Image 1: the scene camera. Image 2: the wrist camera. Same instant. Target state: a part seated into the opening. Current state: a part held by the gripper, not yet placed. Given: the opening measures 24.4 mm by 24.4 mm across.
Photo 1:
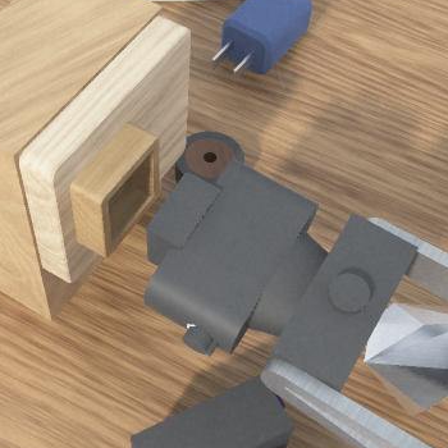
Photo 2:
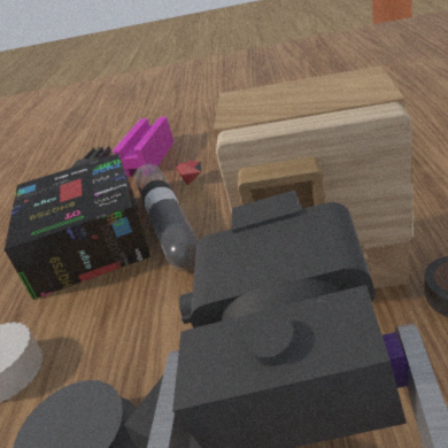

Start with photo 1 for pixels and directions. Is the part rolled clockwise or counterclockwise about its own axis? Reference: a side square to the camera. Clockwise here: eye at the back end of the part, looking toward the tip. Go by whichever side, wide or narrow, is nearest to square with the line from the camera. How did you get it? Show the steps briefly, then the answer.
Across its tip, its midline runs from x=146, y=243 to x=184, y=190
Square to the camera, that would run from x=148, y=247 to x=182, y=185
So it's rolled about 24° clockwise
Final answer: clockwise
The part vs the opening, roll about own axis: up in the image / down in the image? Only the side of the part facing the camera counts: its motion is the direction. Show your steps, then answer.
Across its tip, its midline runs from x=146, y=243 to x=184, y=190
Matched to the opening, that would run from x=146, y=241 to x=183, y=192
So it's rolled about 8° down in the image
Final answer: down
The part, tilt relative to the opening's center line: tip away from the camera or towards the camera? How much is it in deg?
4° towards
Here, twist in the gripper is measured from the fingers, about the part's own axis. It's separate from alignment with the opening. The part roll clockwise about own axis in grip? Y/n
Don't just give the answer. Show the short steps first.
Across its tip, its midline runs from x=146, y=243 to x=184, y=190
Square in the fingers, that would run from x=146, y=241 to x=183, y=192
So it's rolled about 8° counterclockwise
Final answer: no
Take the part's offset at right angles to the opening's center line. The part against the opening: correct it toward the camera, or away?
away
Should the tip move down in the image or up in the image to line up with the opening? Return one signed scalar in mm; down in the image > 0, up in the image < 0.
+0.1
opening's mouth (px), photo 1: x=132, y=198
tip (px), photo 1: x=165, y=216
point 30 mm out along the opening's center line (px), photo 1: x=206, y=238
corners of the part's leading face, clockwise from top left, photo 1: x=184, y=172, x=183, y=206, x=147, y=258, x=146, y=227
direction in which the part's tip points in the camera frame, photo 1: [-0.86, -0.49, 0.17]
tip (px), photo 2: x=272, y=222
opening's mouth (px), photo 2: x=285, y=212
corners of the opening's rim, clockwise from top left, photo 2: x=251, y=192, x=311, y=182, x=318, y=231, x=261, y=239
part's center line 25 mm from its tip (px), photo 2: x=277, y=270
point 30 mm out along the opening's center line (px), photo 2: x=290, y=259
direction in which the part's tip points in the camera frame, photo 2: [-0.05, -0.56, 0.83]
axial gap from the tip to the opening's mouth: 16.6 mm
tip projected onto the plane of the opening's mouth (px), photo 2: x=271, y=198
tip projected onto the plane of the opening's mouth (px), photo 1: x=123, y=193
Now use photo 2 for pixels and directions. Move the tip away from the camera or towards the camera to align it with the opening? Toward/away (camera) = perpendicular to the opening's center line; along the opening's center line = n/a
away
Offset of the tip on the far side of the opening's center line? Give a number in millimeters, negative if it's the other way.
-7.5
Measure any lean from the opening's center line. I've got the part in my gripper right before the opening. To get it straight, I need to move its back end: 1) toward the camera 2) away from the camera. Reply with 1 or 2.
1
